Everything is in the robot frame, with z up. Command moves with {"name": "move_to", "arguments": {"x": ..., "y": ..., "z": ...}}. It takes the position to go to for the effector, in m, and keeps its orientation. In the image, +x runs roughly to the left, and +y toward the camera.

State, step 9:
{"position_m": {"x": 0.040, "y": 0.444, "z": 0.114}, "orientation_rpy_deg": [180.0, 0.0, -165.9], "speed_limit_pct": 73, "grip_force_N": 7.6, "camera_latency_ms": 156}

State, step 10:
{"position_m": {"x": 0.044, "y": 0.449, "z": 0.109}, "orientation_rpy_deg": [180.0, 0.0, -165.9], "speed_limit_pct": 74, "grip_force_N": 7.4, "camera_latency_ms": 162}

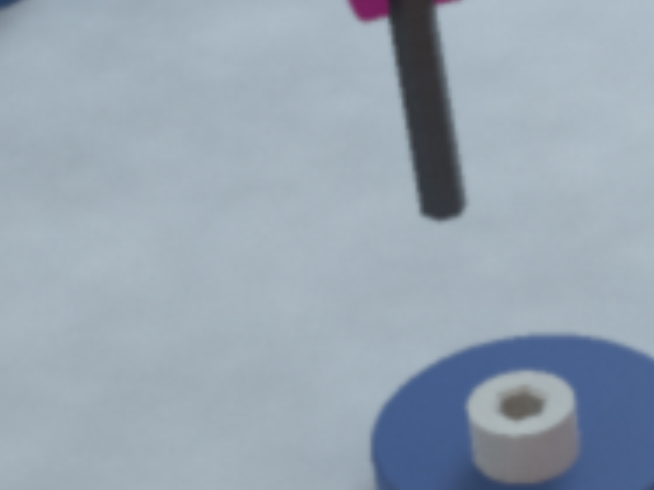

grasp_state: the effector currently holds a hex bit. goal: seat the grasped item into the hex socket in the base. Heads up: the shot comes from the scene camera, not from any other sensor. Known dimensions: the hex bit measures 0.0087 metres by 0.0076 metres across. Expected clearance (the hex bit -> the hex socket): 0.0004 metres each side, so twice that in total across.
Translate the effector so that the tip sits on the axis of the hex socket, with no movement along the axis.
{"name": "move_to", "arguments": {"x": 0.034, "y": 0.448, "z": 0.109}}
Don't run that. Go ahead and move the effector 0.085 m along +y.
{"name": "move_to", "arguments": {"x": 0.044, "y": 0.534, "z": 0.109}}
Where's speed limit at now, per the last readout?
74%
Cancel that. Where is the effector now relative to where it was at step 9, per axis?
{"x": 0.004, "y": 0.005, "z": -0.005}
